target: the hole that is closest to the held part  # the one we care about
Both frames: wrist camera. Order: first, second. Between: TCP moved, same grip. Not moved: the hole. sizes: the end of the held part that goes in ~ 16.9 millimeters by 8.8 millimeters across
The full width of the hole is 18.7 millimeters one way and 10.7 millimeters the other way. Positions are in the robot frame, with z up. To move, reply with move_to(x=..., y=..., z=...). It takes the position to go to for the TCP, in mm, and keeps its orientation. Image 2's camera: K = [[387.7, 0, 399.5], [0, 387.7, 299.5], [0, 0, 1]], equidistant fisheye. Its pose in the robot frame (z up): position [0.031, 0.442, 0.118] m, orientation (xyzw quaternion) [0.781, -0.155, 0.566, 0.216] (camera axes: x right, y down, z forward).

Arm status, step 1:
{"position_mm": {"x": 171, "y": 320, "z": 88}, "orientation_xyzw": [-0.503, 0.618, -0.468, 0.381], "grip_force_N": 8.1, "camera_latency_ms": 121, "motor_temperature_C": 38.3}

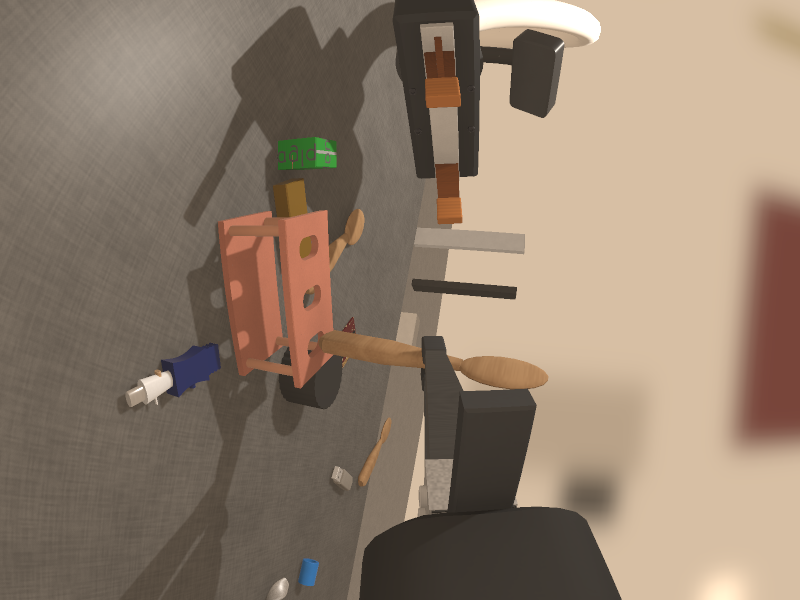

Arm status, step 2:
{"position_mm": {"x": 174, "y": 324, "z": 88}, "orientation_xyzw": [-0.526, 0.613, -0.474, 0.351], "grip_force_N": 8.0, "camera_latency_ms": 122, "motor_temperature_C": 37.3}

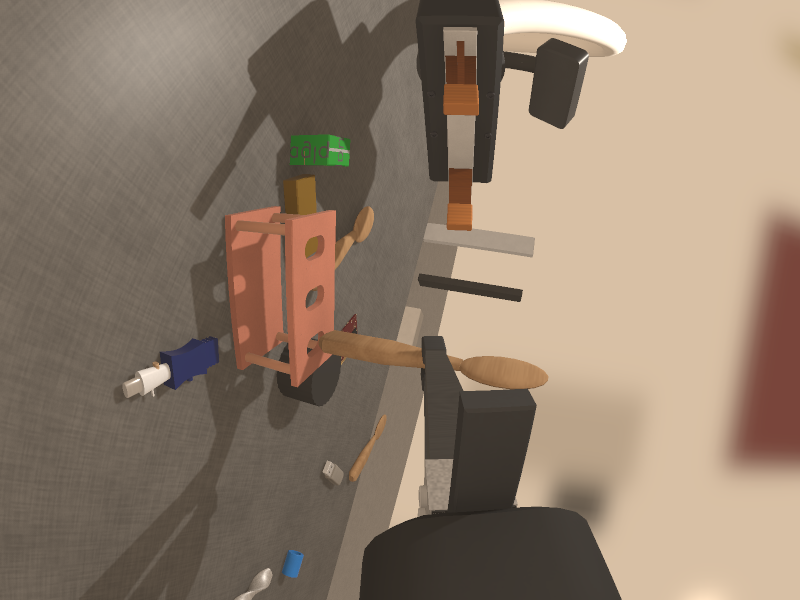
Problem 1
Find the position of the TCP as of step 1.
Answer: {"x": 171, "y": 320, "z": 88}
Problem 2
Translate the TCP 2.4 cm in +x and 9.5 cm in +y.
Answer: move_to(x=198, y=419, z=88)
